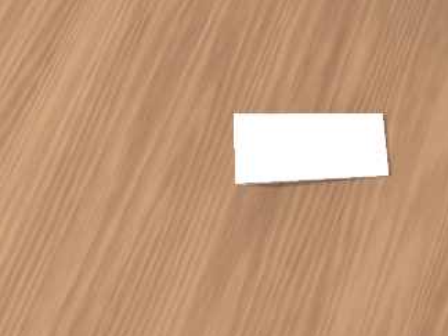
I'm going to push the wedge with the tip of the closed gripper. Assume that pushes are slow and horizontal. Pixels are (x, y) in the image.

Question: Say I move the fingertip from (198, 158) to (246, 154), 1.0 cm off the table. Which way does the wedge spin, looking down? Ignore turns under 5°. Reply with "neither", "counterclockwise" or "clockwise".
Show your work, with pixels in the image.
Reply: In the image, it goes mostly right.
The center of mass is at (294, 148).
The push's line passes through the center of mass.
Pushing right, through the center of mass, slides it with almost no turn.
Answer: neither
